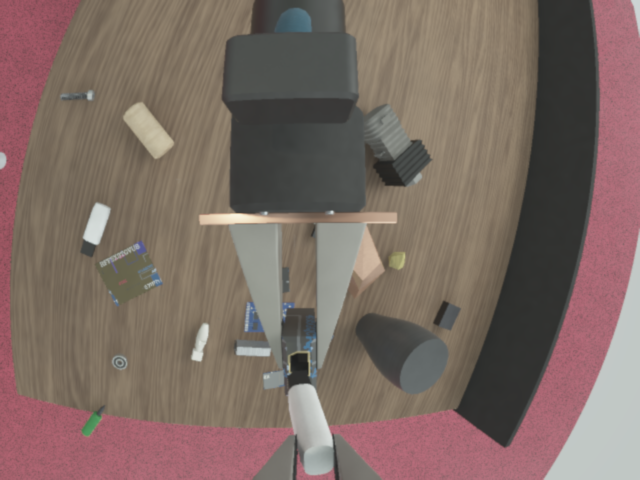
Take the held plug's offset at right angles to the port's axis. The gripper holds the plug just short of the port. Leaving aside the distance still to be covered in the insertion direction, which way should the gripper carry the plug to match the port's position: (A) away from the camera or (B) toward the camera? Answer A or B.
B
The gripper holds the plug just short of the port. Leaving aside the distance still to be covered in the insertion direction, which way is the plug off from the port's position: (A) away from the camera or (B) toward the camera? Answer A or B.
A
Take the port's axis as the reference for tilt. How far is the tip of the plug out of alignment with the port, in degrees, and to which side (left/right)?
10 degrees, left
